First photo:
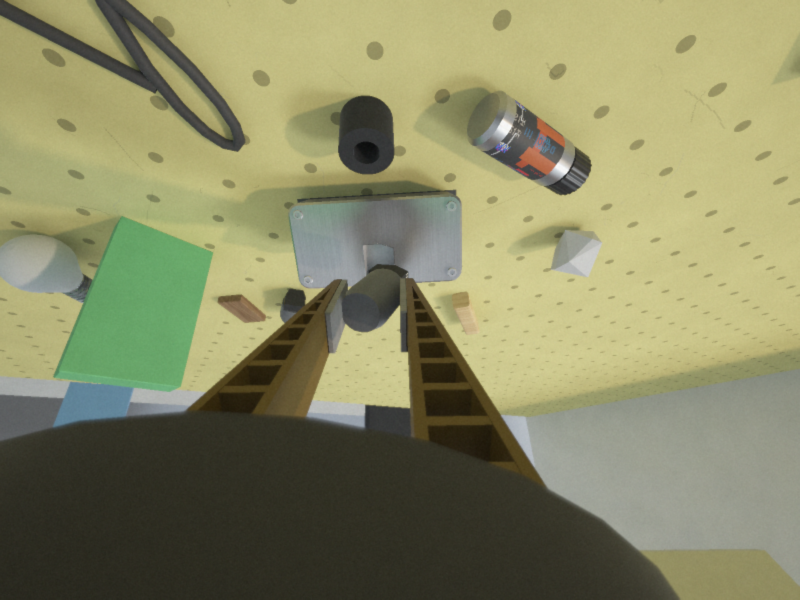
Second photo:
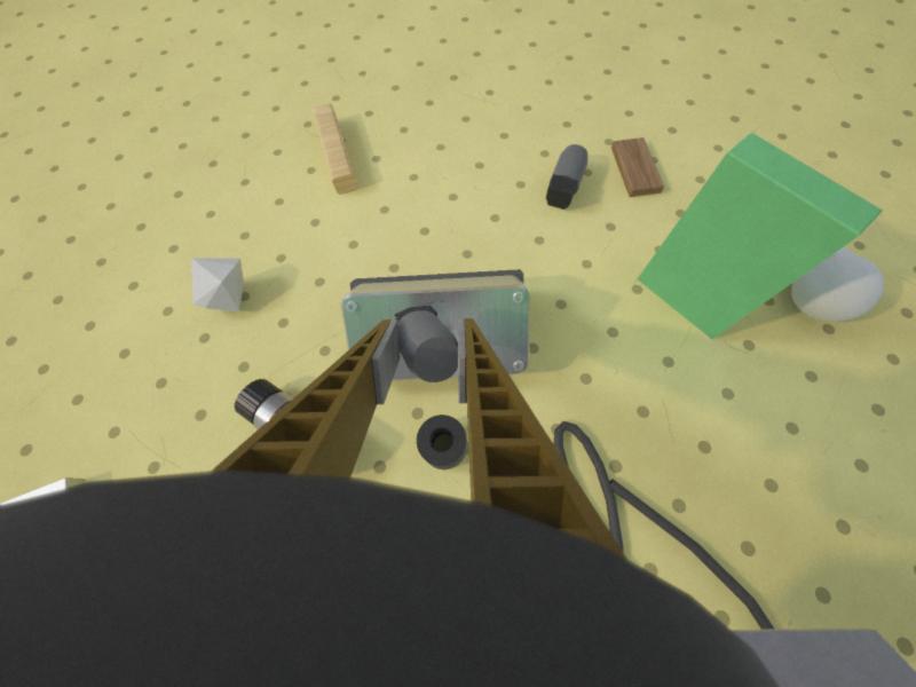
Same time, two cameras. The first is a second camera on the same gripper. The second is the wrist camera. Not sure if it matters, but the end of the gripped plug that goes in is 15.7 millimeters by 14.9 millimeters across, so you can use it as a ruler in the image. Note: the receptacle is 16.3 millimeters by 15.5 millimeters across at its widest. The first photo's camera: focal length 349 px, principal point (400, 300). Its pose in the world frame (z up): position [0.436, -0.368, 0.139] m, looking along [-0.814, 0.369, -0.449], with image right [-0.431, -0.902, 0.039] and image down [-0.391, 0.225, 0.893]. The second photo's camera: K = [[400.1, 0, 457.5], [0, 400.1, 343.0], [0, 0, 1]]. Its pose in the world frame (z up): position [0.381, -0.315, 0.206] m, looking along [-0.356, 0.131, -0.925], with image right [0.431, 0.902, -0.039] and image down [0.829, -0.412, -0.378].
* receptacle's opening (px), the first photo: (379, 259)
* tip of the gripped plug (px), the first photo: (393, 281)
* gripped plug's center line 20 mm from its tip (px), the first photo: (378, 295)
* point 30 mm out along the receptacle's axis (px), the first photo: (375, 276)
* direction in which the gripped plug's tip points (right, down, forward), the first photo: [0.29, -0.35, 0.89]
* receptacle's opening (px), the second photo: (435, 319)
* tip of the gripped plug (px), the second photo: (413, 325)
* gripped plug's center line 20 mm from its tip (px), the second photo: (424, 341)
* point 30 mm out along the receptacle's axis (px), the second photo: (431, 342)
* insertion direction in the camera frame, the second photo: [0.00, -0.35, 0.94]
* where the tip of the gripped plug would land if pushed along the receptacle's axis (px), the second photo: (418, 310)
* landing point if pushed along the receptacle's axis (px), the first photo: (393, 268)
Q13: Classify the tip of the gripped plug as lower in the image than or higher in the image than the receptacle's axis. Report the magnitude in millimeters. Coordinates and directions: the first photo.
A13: 4.5 mm lower
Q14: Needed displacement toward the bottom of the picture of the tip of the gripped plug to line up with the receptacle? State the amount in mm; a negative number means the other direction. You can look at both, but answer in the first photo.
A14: -4.5
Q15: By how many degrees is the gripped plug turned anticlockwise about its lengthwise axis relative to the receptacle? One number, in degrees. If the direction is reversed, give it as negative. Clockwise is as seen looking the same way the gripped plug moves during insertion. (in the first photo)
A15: -2
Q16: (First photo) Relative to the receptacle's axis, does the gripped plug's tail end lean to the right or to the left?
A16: left
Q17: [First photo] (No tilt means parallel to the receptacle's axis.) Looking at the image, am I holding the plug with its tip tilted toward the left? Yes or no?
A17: No
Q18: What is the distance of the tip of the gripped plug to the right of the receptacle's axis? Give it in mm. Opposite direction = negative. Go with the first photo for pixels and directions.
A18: 7.7
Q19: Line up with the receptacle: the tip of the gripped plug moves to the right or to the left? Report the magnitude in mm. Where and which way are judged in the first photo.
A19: 7.7 mm left
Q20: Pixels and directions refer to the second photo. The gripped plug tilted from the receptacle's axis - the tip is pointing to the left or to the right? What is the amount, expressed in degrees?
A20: 16° left
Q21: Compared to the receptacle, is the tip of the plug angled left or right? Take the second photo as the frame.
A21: Left.
